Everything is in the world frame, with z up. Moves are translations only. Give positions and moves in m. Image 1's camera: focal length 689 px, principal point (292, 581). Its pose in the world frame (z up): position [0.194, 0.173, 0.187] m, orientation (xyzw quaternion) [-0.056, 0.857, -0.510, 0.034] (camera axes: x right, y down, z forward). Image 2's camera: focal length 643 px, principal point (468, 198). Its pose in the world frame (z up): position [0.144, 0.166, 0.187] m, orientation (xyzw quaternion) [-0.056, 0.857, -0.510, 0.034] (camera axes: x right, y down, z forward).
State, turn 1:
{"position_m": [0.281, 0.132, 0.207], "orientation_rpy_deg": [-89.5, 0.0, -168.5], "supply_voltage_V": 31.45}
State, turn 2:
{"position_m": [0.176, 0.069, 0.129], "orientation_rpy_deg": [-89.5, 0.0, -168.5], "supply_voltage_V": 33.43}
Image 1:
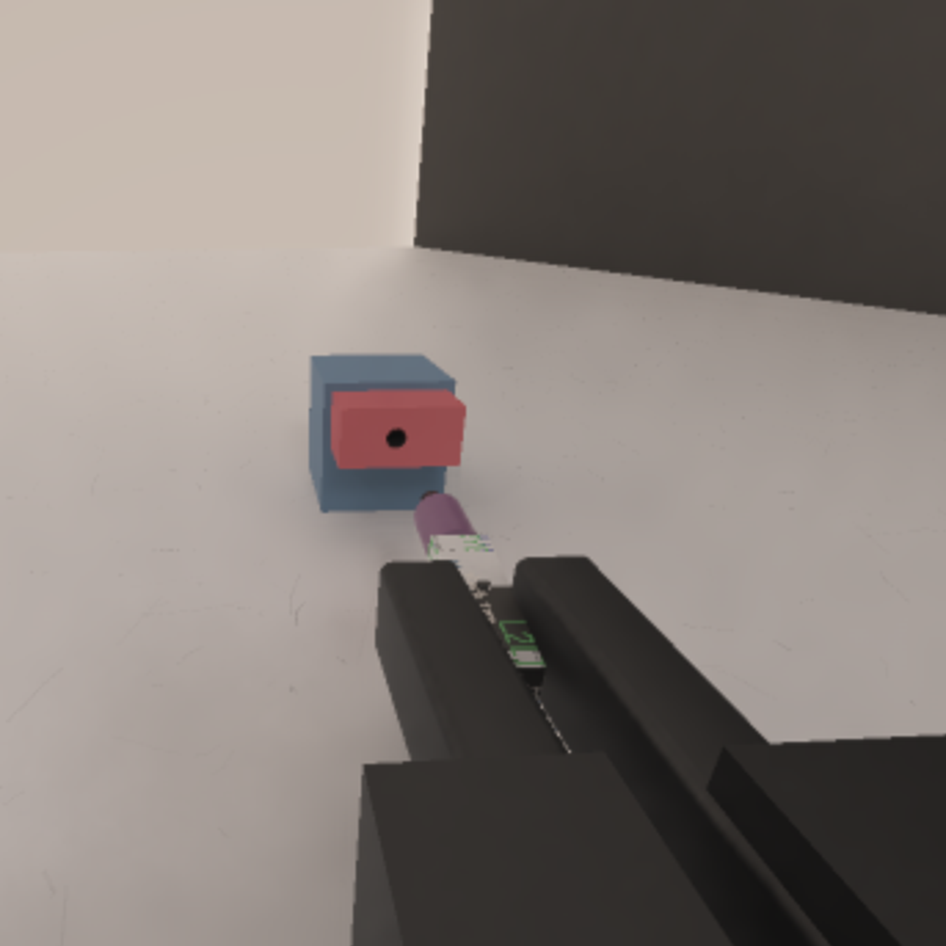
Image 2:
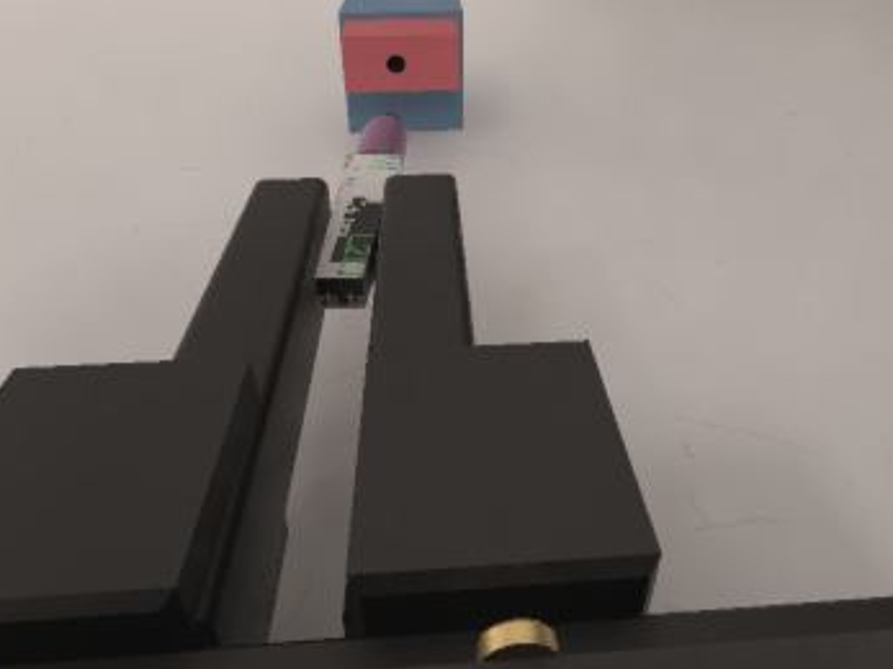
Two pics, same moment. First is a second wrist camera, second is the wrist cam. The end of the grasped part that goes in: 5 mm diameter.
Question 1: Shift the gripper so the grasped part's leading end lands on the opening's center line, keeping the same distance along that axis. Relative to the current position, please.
[0.000, 0.000, 0.002]
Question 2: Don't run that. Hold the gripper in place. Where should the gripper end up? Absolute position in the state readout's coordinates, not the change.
[0.176, 0.069, 0.129]
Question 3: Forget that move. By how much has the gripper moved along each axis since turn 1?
[-0.105, -0.063, -0.078]
